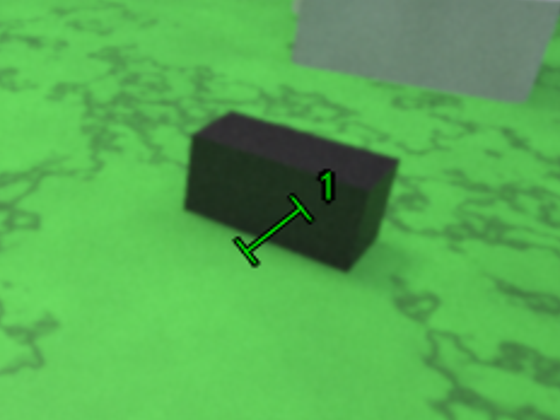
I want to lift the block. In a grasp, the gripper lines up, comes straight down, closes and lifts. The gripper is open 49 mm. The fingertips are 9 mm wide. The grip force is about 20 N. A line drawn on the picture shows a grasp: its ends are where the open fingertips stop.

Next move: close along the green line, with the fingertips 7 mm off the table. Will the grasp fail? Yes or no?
Yes
